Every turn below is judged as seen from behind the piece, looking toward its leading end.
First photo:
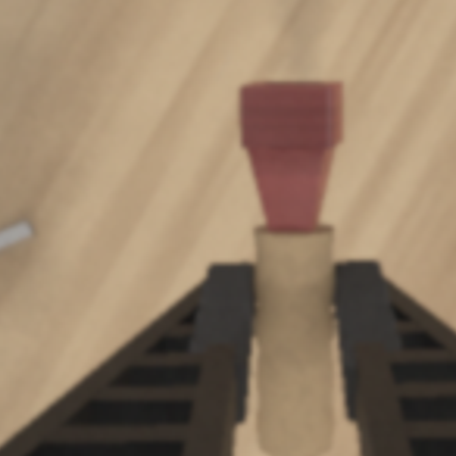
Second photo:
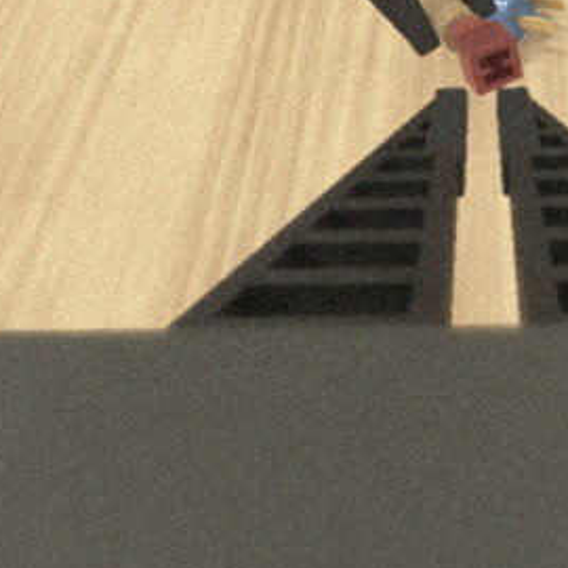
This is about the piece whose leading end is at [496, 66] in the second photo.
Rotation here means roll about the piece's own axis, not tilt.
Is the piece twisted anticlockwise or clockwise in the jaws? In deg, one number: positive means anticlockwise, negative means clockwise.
+9.1
